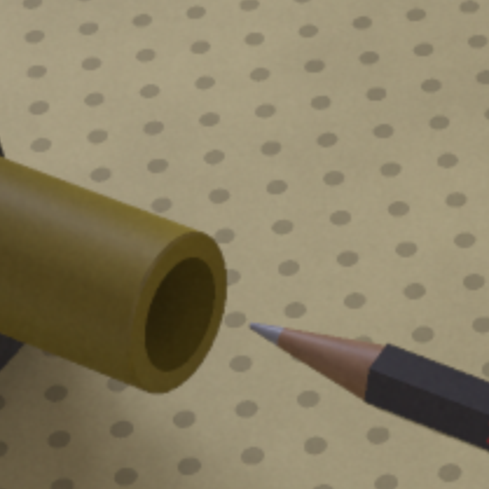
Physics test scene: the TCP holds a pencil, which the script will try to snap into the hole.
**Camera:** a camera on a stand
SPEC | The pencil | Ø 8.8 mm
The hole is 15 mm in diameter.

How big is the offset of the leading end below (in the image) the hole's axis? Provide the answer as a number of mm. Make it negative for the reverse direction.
-1.9

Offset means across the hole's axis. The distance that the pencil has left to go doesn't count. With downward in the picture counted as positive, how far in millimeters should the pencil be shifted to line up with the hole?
+1.9 mm

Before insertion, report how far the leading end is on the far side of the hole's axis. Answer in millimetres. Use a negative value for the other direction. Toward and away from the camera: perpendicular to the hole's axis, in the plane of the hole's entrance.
-2.6

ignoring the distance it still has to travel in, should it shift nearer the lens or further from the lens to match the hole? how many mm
further from the lens, 2.6 mm
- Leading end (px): [251, 325]
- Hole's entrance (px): [180, 315]
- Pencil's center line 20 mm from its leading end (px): [388, 378]
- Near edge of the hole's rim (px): [150, 303]
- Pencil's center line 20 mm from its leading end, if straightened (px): [388, 378]
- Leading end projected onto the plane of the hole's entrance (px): [175, 296]
